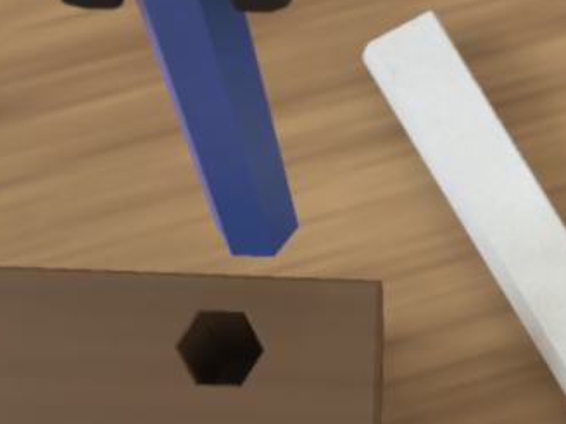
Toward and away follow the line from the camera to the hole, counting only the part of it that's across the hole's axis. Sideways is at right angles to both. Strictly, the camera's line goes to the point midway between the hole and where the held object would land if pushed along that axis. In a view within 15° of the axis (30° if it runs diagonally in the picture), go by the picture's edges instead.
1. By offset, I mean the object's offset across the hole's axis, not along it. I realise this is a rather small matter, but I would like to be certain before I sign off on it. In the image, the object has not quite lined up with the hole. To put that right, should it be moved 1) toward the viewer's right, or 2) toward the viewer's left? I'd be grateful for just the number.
2

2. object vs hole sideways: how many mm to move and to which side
11 mm, left

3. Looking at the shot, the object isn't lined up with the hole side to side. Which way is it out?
Right

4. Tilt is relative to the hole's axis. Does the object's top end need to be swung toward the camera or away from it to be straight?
The top end needs to be swung toward the camera.

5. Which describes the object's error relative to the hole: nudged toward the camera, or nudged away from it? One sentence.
It's nudged away from the camera.

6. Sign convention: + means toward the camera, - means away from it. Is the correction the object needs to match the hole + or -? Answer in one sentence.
The correction is +.
